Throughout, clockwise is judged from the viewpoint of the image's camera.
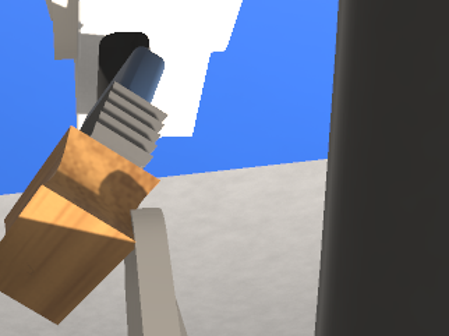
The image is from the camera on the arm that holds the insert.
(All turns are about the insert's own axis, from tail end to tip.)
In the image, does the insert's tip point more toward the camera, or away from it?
Away

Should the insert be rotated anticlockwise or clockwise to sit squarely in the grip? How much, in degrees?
Anticlockwise, 28.8°

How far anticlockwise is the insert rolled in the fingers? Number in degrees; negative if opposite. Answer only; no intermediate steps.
-28.8
